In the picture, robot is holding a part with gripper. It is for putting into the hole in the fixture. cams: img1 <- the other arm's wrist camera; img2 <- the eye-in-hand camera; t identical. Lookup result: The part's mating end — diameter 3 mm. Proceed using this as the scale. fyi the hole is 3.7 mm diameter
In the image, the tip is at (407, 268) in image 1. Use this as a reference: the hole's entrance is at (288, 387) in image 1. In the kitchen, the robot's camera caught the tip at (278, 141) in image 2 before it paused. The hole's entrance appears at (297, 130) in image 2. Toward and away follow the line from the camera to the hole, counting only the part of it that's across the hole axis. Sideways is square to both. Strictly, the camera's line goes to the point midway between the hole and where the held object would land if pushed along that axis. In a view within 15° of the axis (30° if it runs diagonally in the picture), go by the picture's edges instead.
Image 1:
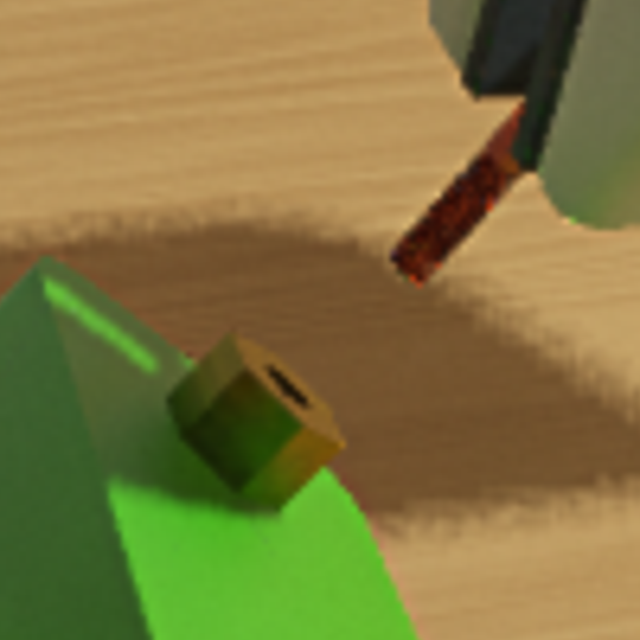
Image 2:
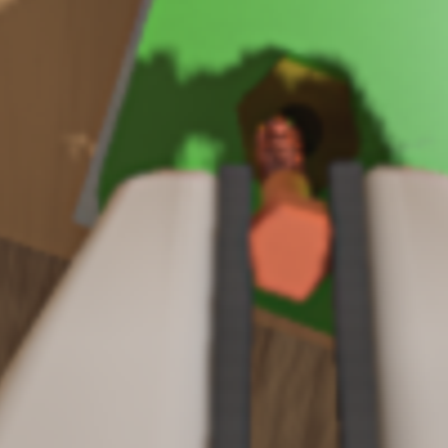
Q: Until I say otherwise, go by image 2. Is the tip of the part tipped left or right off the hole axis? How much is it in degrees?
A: 7° left
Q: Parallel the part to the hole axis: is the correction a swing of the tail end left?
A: yes
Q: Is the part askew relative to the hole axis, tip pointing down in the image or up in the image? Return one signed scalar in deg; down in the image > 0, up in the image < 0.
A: -11
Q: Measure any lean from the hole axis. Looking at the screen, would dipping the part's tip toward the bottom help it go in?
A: Yes
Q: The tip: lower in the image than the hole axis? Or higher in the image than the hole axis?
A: higher
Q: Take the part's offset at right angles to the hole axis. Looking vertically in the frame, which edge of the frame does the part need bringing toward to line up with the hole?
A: The bottom edge
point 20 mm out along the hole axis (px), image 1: (524, 144)
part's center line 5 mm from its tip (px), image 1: (460, 208)
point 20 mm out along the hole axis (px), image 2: (275, 182)
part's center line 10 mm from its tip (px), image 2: (285, 200)
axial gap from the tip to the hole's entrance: 9.9 mm
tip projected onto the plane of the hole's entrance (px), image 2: (289, 118)
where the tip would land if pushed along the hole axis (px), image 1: (291, 386)
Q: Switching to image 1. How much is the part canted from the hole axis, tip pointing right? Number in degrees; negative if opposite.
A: +2
